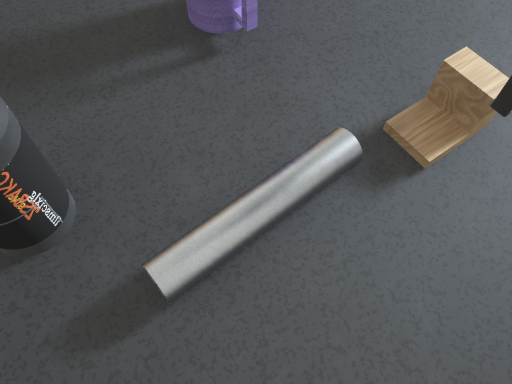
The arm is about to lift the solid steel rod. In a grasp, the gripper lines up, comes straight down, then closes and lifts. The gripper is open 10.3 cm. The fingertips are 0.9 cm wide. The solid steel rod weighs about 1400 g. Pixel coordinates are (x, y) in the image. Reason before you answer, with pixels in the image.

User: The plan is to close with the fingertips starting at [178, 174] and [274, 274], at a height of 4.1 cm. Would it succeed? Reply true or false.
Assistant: Way in: clear.
Between the pads: nothing. They close 0.6 cm short of it.
Answer: false
